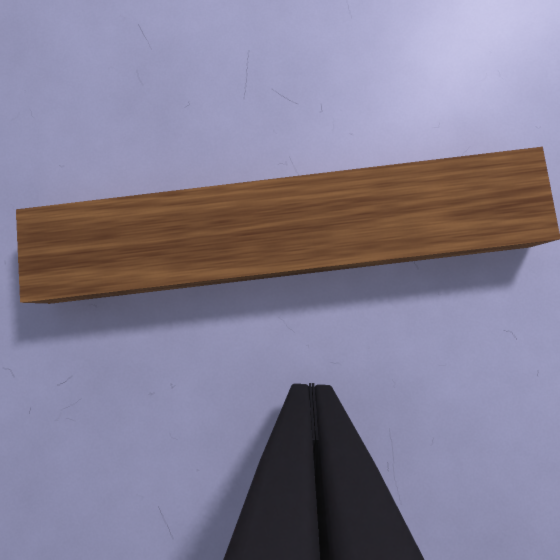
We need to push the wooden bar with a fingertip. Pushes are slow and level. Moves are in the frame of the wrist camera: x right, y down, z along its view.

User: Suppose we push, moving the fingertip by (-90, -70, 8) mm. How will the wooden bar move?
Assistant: It slides, and turns clockwise by about 15° (seen from above).
